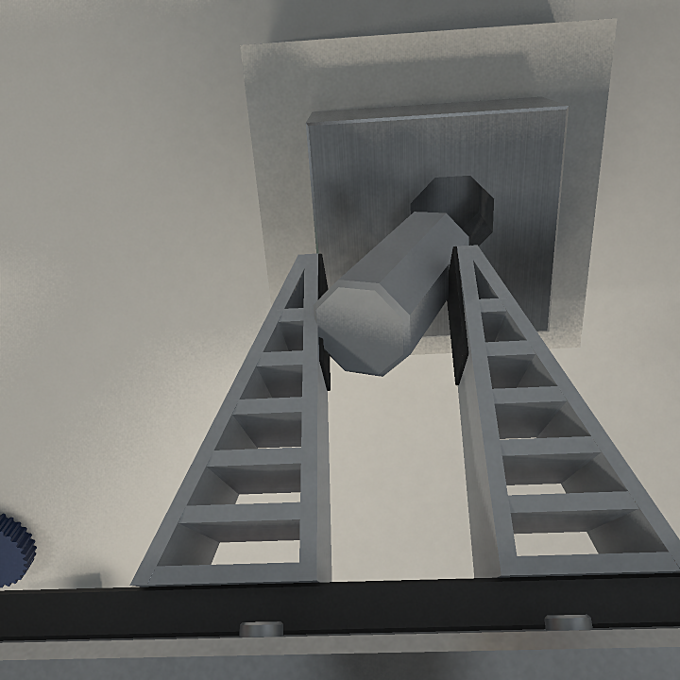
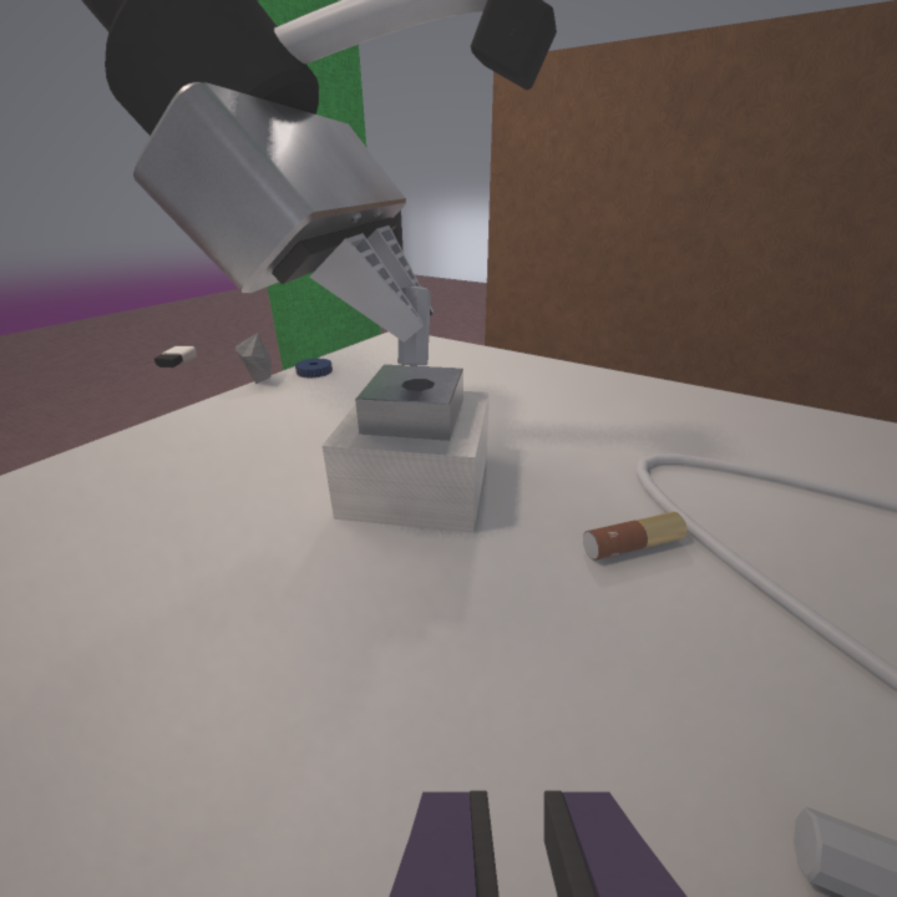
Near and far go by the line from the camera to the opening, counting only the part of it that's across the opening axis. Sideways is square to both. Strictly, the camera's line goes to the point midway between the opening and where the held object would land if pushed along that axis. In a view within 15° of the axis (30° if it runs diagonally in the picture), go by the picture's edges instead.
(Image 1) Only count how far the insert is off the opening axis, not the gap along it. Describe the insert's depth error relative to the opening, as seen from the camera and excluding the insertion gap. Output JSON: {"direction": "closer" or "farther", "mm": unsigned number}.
{"direction": "farther", "mm": 1}

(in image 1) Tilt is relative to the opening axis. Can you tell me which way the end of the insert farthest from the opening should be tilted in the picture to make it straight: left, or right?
Right

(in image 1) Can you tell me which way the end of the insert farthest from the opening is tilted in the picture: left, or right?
Left

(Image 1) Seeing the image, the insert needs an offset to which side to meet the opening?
The right
